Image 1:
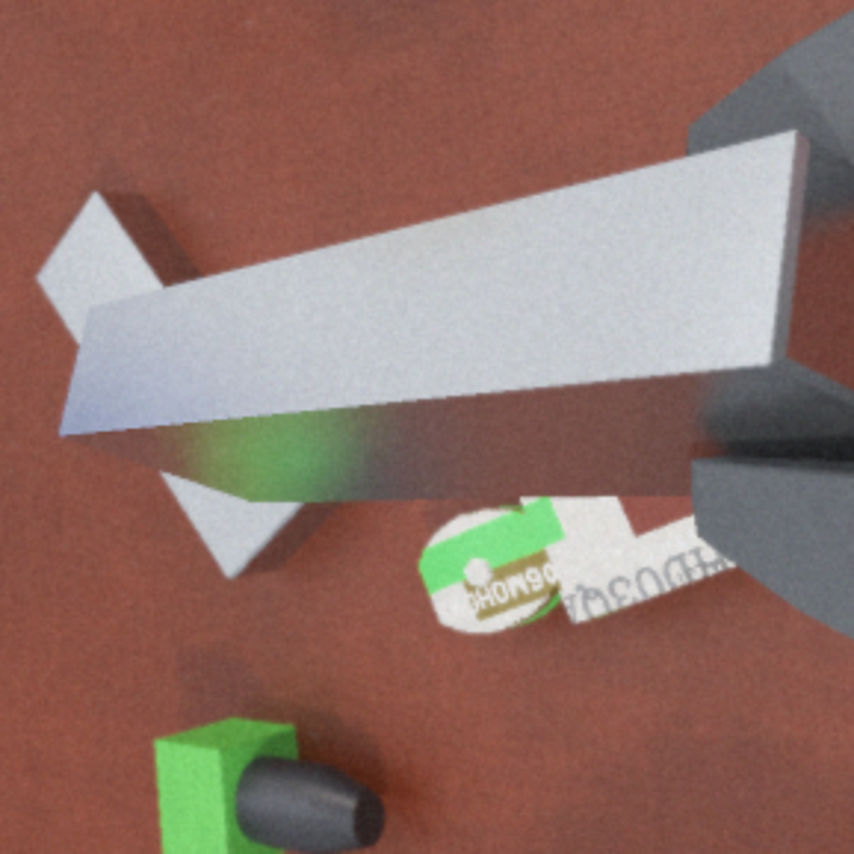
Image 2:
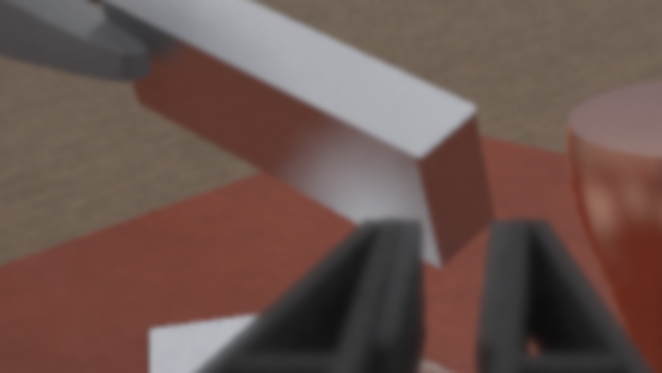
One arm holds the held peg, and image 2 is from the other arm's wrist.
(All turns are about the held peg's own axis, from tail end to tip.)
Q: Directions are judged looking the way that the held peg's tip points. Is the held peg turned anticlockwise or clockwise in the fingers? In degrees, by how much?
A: Clockwise, 20°
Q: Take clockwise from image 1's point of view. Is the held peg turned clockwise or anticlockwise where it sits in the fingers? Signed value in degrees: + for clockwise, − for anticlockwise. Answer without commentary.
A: 20
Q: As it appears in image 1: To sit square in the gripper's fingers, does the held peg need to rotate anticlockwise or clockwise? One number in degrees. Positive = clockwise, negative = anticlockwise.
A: -20
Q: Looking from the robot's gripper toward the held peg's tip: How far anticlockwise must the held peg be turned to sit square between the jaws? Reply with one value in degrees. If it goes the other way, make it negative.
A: 20
